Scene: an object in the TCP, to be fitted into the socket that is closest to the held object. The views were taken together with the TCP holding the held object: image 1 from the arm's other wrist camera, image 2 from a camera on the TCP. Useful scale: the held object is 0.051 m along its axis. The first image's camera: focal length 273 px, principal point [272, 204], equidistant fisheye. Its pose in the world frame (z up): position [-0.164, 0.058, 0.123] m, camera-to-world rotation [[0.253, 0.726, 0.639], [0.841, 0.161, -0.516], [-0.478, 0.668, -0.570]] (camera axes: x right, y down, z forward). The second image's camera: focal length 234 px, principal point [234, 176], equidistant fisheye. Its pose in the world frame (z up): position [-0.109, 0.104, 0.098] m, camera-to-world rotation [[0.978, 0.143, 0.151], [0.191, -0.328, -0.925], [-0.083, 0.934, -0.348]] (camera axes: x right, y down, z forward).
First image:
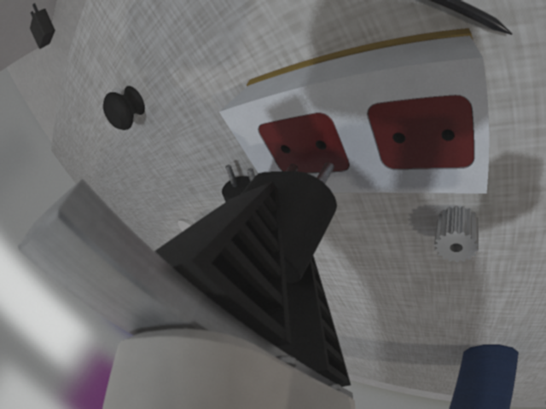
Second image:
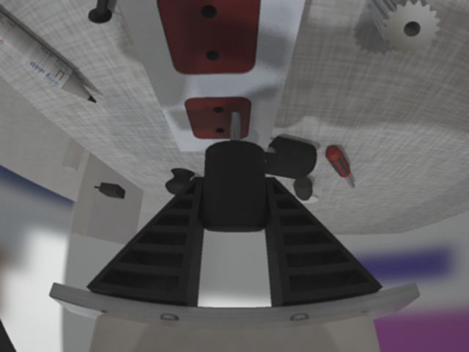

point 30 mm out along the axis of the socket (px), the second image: [217, 175]
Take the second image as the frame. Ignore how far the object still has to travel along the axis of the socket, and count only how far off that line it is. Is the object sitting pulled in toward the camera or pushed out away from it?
Pulled in toward the camera, 3.0 mm.
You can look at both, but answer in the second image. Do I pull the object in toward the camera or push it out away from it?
Push it out away from the camera, 3.0 mm.
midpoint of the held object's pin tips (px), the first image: [311, 165]
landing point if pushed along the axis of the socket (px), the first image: [314, 160]
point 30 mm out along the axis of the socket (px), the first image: [272, 194]
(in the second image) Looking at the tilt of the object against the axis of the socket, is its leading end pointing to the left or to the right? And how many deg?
0°
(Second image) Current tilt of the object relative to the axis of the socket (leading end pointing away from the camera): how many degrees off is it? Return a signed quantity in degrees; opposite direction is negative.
-3
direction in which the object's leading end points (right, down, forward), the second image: [0.01, -0.96, 0.30]
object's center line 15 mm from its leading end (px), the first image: [296, 188]
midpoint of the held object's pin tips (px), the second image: [235, 123]
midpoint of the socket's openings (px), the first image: [302, 147]
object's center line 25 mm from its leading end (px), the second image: [234, 171]
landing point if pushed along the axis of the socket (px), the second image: [235, 117]
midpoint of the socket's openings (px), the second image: [219, 120]
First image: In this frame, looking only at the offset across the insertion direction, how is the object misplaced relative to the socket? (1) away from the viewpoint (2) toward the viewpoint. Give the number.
1
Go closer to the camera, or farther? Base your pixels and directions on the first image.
Closer.
